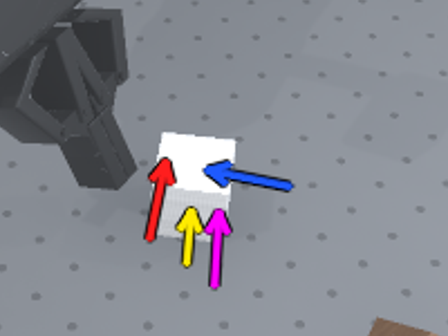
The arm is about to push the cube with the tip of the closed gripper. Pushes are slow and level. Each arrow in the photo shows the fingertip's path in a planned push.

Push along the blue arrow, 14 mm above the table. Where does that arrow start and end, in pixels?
From [288, 186] to [208, 170]

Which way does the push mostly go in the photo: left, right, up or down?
left

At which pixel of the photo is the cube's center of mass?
[193, 187]

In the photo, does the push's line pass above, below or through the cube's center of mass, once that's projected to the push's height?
Above it

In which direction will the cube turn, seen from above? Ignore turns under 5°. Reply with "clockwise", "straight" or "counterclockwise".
counterclockwise
